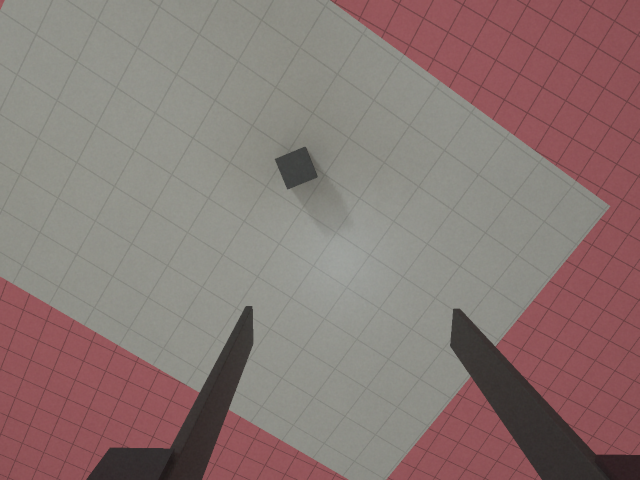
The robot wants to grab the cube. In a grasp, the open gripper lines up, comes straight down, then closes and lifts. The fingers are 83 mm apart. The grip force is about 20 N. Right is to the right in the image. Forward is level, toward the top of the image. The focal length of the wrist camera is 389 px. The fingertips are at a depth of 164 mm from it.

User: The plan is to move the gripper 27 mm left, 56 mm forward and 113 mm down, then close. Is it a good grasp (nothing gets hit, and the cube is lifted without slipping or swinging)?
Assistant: Yes

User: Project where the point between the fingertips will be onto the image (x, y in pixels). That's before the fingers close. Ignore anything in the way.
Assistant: (301, 179)
